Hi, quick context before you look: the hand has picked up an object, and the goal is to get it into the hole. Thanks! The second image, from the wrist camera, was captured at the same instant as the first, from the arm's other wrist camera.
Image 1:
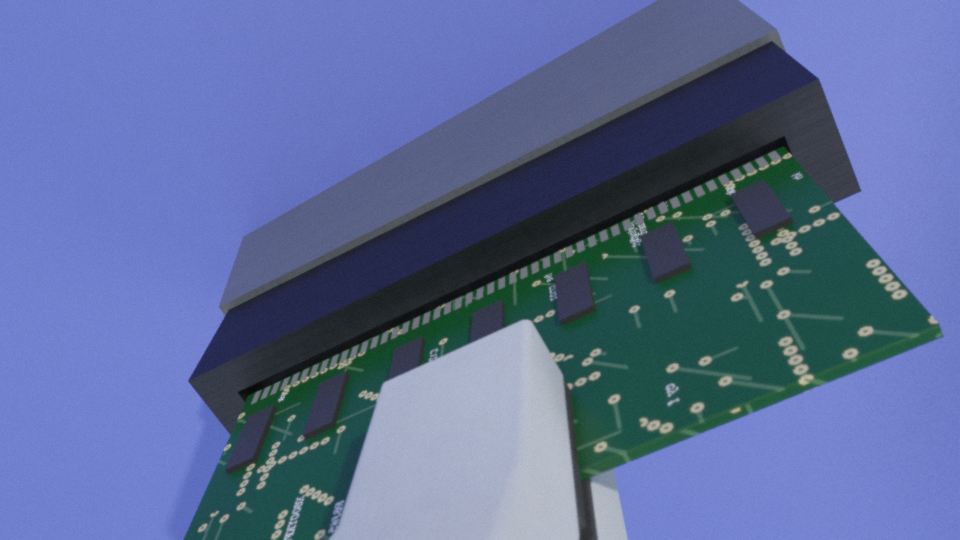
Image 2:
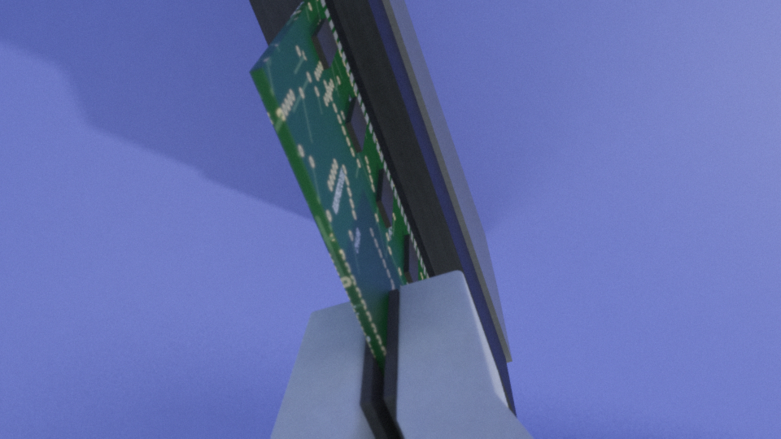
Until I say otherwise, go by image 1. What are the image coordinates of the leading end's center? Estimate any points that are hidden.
(497, 283)

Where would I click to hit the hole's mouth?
(495, 283)

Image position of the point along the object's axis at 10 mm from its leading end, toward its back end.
(497, 313)

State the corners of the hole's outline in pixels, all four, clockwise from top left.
(239, 391), (781, 136), (790, 158), (251, 407)

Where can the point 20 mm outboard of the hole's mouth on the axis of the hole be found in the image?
(493, 346)

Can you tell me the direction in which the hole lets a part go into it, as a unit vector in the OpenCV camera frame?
[0.03, -0.44, 0.90]

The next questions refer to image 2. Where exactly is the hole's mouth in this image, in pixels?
(406, 225)

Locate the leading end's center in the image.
(406, 227)

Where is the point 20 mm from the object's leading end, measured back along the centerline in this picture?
(405, 278)

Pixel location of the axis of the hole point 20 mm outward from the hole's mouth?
(405, 276)

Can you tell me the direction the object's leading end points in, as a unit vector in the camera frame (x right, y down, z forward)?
[0.02, -0.44, 0.90]

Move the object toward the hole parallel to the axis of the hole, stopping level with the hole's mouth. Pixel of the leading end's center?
(406, 227)

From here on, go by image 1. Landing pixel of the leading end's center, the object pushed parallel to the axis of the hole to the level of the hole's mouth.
(497, 283)

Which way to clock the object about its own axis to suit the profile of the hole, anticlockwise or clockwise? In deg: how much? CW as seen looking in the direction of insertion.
0°

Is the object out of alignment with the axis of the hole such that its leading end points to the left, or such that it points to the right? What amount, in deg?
0°
